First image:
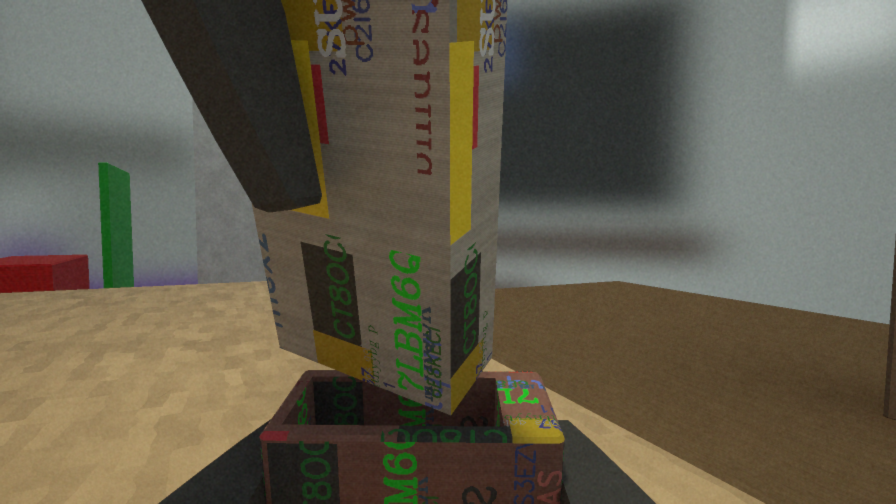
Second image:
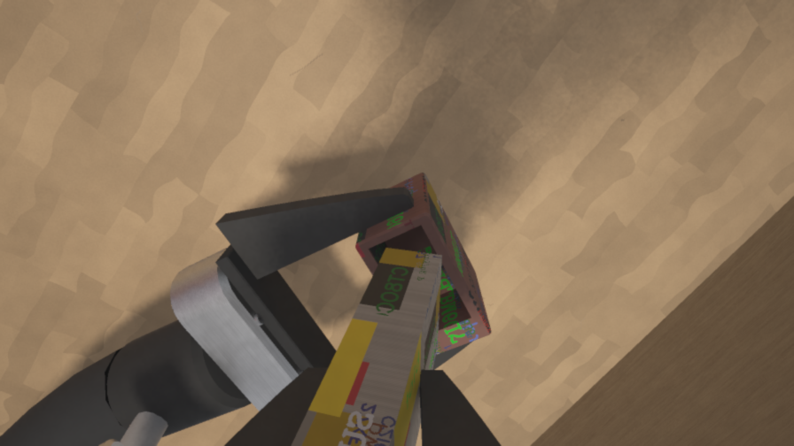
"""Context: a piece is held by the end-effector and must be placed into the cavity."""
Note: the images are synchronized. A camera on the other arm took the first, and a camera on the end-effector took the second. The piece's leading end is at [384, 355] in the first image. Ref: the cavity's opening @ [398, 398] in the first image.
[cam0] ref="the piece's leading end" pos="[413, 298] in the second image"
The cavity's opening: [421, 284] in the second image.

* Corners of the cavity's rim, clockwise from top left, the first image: [312, 376], [495, 377], [504, 426], [281, 424]
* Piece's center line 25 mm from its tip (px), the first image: [376, 251]
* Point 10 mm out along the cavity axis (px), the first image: [397, 357]
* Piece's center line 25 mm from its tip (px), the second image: [396, 352]
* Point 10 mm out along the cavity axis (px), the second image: [422, 300]
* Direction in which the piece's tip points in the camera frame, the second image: [0.24, -0.51, 0.83]
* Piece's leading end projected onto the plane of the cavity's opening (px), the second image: [413, 281]
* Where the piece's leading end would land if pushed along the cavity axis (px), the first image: [385, 403]
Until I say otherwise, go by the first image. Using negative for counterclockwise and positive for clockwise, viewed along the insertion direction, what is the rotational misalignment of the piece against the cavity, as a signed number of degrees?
+27°
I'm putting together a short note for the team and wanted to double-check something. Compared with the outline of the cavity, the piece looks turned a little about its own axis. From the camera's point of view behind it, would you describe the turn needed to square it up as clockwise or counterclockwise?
Counterclockwise
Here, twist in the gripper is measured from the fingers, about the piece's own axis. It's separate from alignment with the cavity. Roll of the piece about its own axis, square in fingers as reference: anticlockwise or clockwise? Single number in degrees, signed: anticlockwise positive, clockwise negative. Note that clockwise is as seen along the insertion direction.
1
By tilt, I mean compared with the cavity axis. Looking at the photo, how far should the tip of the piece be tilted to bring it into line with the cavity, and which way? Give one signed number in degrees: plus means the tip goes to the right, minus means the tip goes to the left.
-2°
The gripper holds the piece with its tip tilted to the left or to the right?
The tip is tilted to the right.
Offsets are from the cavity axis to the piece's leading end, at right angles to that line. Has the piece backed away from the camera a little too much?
No
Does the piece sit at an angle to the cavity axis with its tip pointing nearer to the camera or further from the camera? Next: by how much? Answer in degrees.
Further, 14°
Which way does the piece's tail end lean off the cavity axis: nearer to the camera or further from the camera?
Nearer
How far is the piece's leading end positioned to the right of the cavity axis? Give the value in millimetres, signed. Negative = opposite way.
-2.9
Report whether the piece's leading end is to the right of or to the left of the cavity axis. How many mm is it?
Left, 2.9 mm
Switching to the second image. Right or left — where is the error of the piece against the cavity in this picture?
Left
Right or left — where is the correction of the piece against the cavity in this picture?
Right
